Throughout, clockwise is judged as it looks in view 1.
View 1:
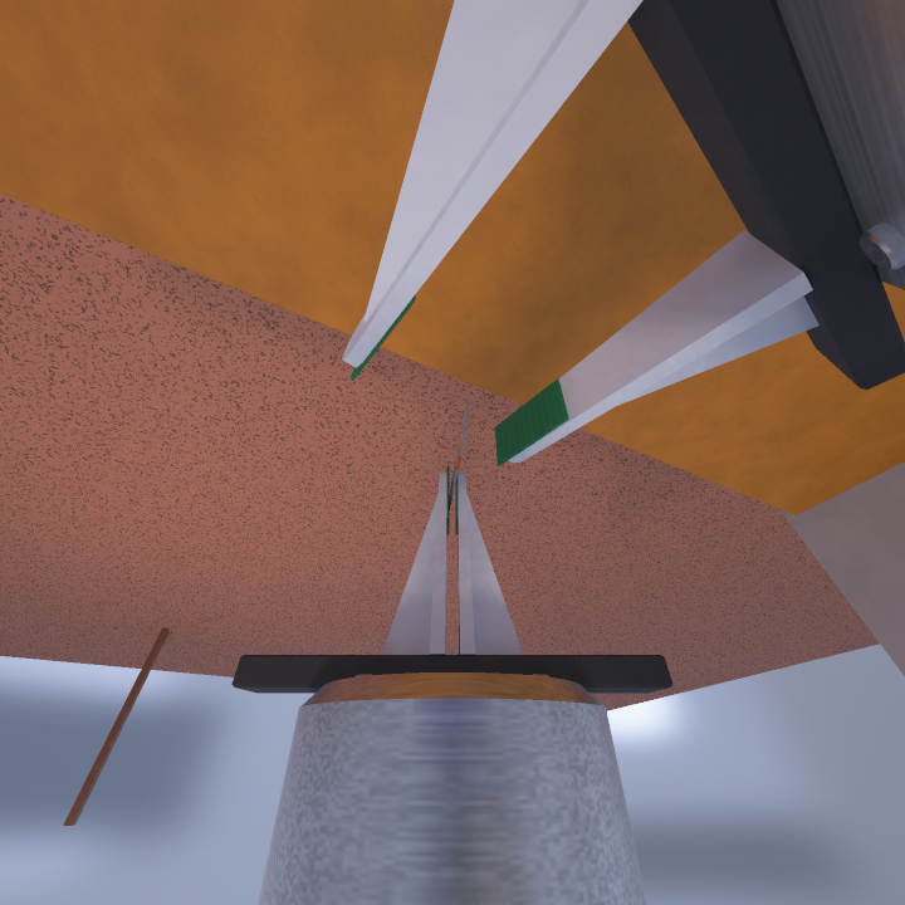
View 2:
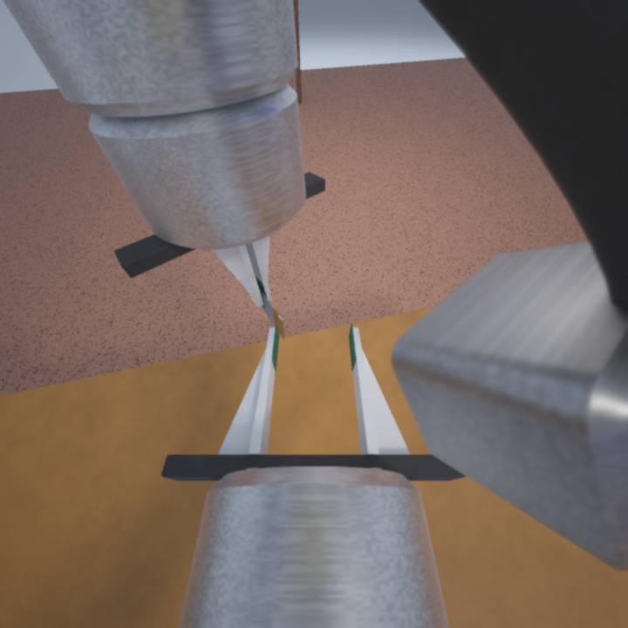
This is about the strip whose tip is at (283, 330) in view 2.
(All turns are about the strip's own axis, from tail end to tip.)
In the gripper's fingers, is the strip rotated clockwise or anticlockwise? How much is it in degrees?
7 degrees clockwise
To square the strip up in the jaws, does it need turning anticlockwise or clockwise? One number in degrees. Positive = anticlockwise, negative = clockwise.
7
